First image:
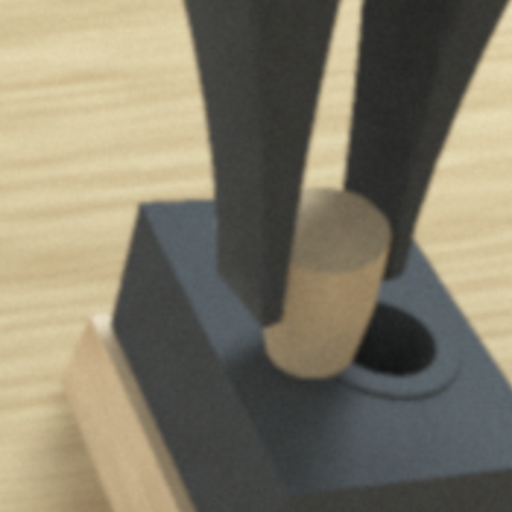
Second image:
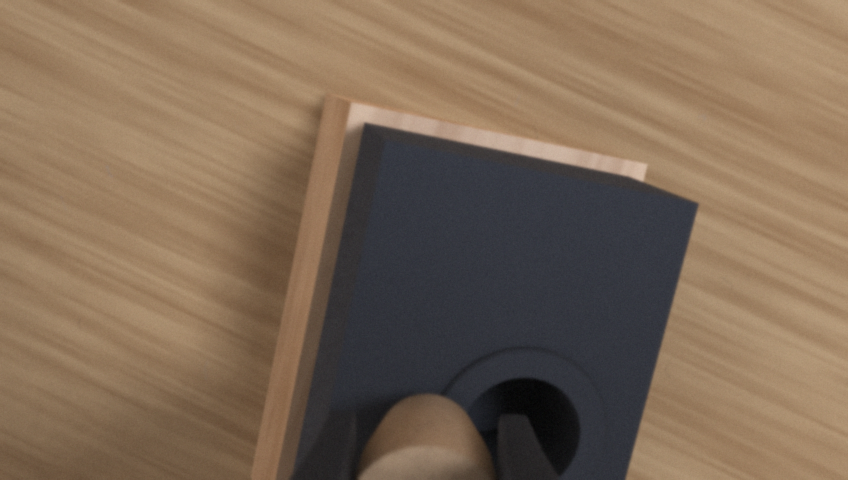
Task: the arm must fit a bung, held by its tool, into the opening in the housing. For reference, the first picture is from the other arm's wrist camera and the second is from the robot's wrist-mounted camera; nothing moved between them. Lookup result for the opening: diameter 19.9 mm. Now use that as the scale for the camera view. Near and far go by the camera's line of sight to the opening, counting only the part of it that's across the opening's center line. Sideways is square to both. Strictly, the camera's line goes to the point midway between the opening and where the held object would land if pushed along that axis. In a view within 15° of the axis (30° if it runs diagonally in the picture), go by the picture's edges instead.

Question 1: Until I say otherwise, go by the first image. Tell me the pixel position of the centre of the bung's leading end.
(310, 345)
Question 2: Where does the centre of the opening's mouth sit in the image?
(381, 337)
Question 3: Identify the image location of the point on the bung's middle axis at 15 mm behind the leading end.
(319, 281)
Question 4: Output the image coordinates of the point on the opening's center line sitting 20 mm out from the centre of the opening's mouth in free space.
(414, 247)
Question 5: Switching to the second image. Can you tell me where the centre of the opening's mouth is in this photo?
(520, 437)
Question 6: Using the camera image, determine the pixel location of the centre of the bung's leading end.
(426, 439)
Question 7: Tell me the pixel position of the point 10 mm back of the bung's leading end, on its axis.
(426, 467)
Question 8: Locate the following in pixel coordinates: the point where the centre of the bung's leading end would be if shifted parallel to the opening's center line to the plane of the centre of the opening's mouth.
(425, 436)
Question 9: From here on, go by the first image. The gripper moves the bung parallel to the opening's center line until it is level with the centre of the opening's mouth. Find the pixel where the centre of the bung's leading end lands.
(307, 352)
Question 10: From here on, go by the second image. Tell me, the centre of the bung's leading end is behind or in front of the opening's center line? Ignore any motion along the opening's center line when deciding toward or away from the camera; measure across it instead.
in front
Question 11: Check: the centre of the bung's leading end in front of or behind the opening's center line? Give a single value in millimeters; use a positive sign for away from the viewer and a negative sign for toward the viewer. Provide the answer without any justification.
-7.9
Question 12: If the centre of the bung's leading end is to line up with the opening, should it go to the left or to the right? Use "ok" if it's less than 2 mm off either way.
right
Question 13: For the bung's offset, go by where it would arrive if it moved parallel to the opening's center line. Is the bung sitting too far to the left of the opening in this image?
Yes
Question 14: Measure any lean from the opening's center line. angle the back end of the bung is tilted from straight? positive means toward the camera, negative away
+5°
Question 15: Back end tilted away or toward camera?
toward
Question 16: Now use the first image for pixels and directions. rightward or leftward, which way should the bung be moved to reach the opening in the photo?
rightward
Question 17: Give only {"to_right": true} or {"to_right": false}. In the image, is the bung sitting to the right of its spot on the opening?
{"to_right": false}
